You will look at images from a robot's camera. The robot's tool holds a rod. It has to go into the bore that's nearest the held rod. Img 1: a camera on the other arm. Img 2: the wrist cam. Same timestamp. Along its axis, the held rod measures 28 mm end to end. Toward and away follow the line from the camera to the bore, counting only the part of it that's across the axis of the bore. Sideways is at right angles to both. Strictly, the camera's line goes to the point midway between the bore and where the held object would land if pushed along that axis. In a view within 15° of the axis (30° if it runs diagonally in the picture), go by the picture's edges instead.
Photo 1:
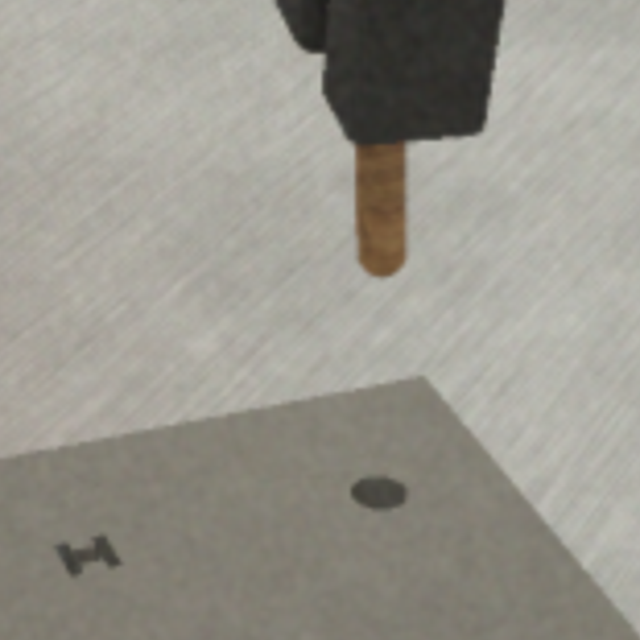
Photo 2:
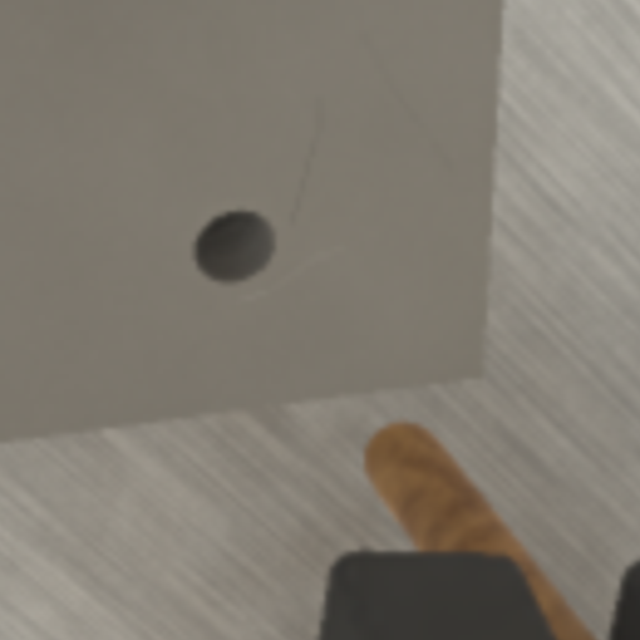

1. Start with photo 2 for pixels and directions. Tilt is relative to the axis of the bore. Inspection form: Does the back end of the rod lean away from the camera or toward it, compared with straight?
The back end leans 4° toward the camera.
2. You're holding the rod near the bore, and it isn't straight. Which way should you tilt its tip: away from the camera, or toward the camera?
toward
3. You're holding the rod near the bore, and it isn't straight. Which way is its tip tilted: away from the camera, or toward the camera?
away
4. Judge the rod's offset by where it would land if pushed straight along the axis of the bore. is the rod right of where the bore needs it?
yes
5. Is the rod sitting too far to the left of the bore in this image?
No
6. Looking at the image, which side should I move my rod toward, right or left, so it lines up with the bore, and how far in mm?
Left, 2 mm
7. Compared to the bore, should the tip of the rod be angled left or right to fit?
Right.
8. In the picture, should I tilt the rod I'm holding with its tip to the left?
No
